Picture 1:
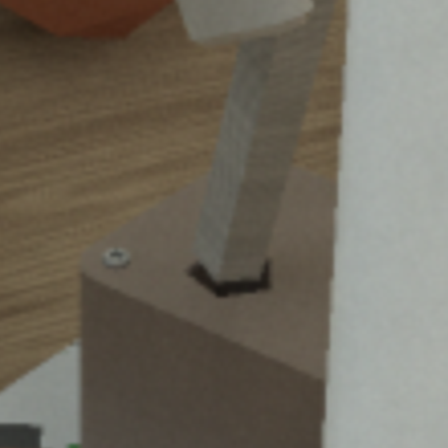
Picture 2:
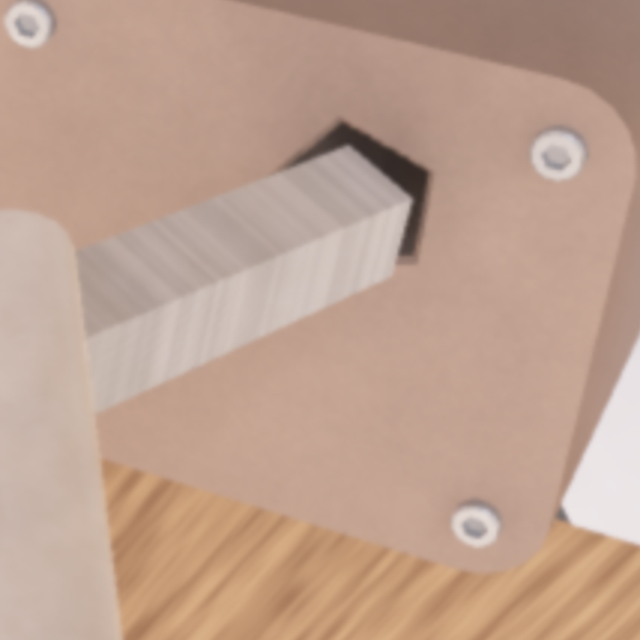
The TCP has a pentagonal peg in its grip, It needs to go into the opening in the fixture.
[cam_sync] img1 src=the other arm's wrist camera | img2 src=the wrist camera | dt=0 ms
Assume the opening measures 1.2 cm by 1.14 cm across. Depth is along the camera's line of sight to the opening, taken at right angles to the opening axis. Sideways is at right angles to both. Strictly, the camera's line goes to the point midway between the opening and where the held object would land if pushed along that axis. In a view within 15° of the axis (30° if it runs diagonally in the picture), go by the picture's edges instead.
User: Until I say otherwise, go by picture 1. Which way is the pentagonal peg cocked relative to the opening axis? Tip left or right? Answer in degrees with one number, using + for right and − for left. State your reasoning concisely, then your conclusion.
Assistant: Tip at (230, 256)
30 mm back along its center line: (268, 105)
If it were straight, that would be at (240, 63)
The difference has a component of 29.9 px right
At about 7.72 px/mm, that's 29.9 / 7.72 = 3.9 mm
Its tail end leans asin(3.9 / 30) = 7° that way, so its tip points left
Answer: -7
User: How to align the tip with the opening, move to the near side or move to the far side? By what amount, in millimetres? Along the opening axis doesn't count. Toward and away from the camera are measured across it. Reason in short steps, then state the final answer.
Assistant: Picture 1: tip at (230, 256), opening at (233, 272)
Picture 2: tip at (351, 216), opening at (354, 199)
Let g be the gap along the axis, d the offset away from picture 1's camera, and s the offset to the right in picture 1
s ≈ -0.5 mm
In picture 1 it looks 2.2 mm out along the axis: 0.84 g + 0.54 d = 2.2
In picture 2 it looks 0.6 mm across the axis (right is positive): 0.83 d - 0.56 s = 0.6
Solving: g = 2.4 mm, d = 0.4 mm
Answer: Near side, 0.4 mm
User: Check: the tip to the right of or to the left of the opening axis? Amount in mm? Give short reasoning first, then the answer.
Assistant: Tip at (230, 256), opening at (233, 272)
Gap along the axis ≈ 2.5 mm
Pushed straight in, it lands at (229, 271)
Its miss has a component of 3.9 px left
Scale that way ≈ 7.16 px/mm
Offset = 3.9 / 7.16 = 0.5 mm
Answer: Left, 0.5 mm
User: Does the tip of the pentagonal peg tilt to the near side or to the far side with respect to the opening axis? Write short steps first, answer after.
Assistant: If it were straight, the pentagonal peg would be seen about 58° from end-on
It's seen about 42° from end-on
Its tail end leans 58 - 42 = 16° to the near side, so its tip points to the far side
Answer: Far side
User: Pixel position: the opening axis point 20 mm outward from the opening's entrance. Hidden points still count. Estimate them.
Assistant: (239, 147)
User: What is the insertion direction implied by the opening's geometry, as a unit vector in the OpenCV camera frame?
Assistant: [-0.10, 0.84, 0.54]
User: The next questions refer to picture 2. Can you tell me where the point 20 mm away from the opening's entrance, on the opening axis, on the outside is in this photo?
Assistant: (264, 330)
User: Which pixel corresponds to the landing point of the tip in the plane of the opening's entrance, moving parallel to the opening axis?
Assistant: (362, 201)
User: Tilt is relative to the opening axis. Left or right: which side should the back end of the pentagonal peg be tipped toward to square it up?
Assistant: Right
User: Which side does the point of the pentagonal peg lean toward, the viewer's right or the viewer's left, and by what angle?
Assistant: The viewer's right, 18°
